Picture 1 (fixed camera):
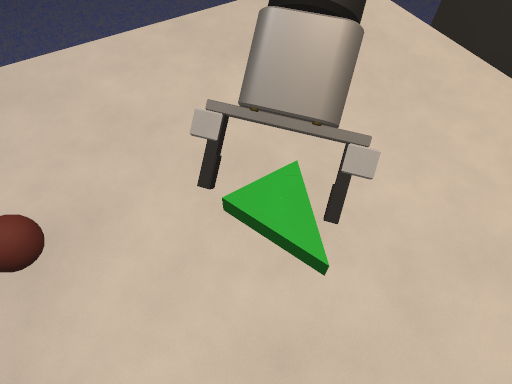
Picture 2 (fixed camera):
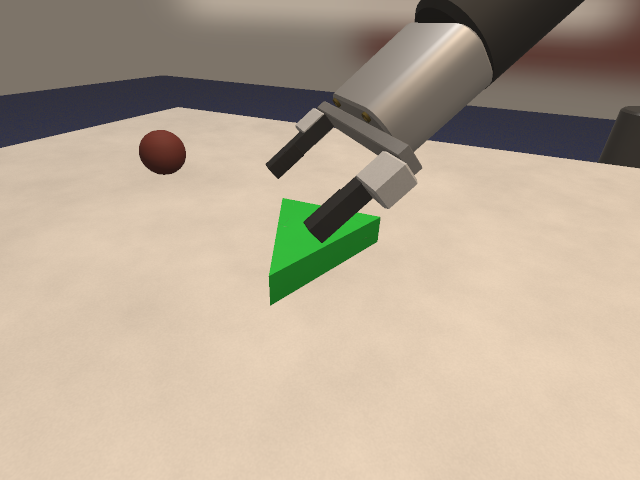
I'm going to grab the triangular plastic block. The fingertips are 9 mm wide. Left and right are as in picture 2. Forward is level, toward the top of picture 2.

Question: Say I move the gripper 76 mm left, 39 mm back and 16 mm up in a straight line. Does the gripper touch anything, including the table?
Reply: No.
